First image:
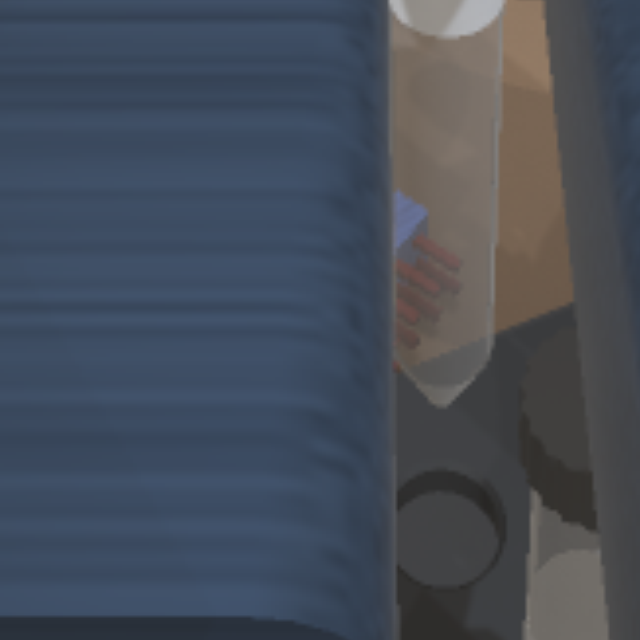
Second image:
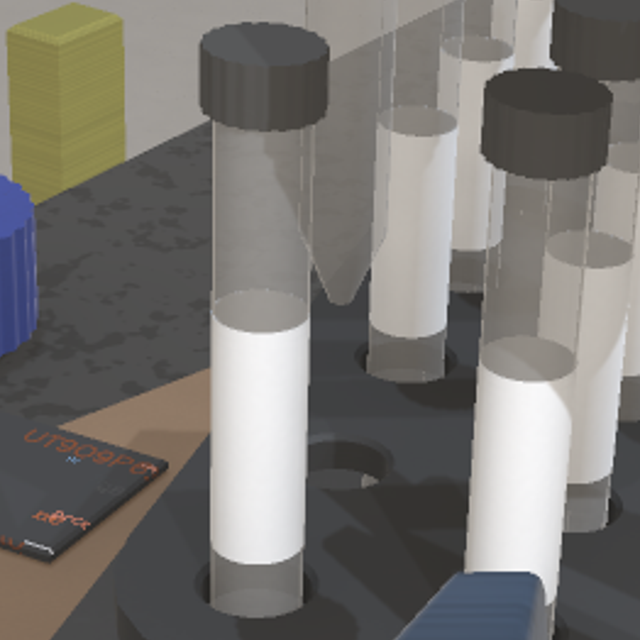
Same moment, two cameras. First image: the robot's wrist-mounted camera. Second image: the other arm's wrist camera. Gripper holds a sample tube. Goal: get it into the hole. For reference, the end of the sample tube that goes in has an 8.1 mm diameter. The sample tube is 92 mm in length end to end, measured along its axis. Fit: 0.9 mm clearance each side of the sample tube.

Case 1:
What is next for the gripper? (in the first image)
It's lined up and straight, so slide it straight in.
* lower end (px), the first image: (440,394)
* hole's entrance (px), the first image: (442,523)
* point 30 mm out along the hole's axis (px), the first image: (444,299)
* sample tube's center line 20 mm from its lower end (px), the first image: (442,232)
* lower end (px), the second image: (340,300)
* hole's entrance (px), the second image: (338,460)
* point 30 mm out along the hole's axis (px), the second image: (347,180)
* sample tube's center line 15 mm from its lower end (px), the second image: (345,153)
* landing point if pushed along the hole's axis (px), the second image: (335,460)
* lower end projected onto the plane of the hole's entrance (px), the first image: (439,520)
